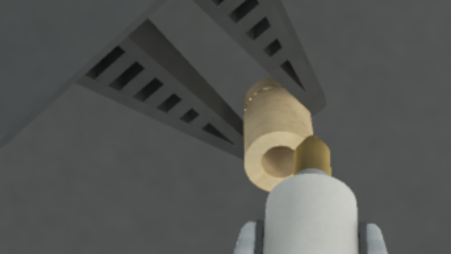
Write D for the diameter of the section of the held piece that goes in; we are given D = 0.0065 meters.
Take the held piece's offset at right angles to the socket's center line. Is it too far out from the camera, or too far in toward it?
Too far in toward the camera, 7.6 mm.

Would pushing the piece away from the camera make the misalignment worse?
No

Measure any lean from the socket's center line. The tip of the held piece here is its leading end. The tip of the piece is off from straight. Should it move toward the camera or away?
away

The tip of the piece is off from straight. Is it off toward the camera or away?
toward

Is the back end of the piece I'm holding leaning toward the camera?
No.

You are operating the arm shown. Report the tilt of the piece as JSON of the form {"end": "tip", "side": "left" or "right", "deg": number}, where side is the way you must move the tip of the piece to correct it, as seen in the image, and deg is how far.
{"end": "tip", "side": "left", "deg": 5.4}

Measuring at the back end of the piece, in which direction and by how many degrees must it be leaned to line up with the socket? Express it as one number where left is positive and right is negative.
-5.4°

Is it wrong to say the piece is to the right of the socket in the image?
No
